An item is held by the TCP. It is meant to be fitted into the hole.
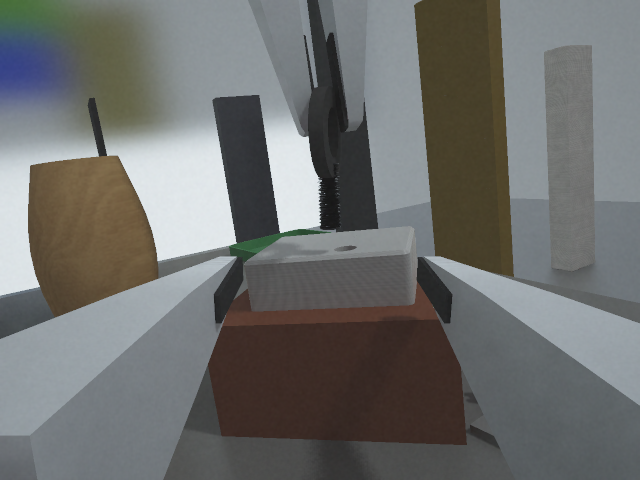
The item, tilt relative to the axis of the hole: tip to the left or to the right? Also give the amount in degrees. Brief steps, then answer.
Tip at (330, 228)
50 mm back along its center line: (325, 112)
If it were straight, that would be at (315, 113)
The difference has a component of 9.9 px to the right
At about 2.36 px/mm, that's 9.9 / 2.36 = 4.2 mm
Its rear end leans asin(4.2 / 50) = 5° that way, so its tip points to the left
So: 5° left
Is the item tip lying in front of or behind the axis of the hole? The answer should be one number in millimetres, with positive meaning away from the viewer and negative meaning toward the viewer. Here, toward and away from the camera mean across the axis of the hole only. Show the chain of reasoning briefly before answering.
Tip at (330, 228), hole at (345, 248)
Gap along the axis ≈ 11.0 mm
Pushed straight in, it lands at (333, 252)
Its miss has a component of 2.4 px toward the viewer
Scale that way ≈ 0.48 px/mm
Offset = 2.4 / 0.48 = 5.0 mm
So: -5.0
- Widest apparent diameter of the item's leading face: 21 px
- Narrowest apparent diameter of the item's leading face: 3 px
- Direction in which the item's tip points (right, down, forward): [0.05, 0.98, 0.18]
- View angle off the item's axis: 81°
